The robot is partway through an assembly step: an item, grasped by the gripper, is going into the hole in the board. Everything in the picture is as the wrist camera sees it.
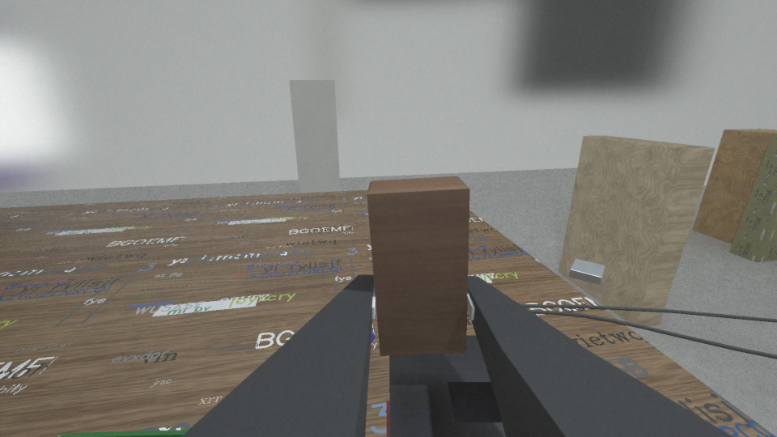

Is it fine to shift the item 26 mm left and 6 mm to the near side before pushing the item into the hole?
No. That move goes the wrong way. Swing the item's tail end 3 degrees right, pivoting on its tip. Move the item 26 mm right and 6 mm to the near side. Then slide it straight in.
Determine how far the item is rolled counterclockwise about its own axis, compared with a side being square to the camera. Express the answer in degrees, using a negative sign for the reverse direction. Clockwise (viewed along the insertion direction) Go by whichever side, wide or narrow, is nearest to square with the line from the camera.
4
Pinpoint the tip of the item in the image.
[421, 340]
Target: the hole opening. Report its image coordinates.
[495, 400]
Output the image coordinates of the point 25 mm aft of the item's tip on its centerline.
[419, 278]
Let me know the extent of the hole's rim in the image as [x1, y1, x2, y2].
[447, 381, 551, 422]
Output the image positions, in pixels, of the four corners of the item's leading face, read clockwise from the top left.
[383, 330], [456, 327], [463, 352], [382, 356]
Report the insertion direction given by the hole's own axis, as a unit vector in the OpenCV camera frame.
[0.01, 0.95, 0.32]
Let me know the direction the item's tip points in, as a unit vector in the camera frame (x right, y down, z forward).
[0.06, 0.95, 0.32]
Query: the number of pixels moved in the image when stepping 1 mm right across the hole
3.2
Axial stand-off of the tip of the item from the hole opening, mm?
14 mm
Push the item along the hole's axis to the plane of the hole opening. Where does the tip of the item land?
[420, 371]
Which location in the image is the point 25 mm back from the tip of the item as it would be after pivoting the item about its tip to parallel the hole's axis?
[423, 278]
